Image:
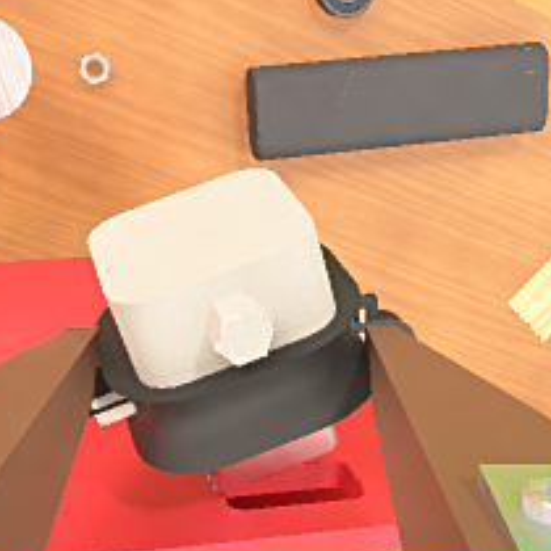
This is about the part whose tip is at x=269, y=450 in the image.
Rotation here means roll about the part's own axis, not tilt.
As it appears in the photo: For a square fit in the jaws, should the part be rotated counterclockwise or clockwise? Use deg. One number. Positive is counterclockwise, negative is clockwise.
-16
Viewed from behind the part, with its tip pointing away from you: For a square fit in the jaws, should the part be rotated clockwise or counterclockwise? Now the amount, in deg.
16° clockwise
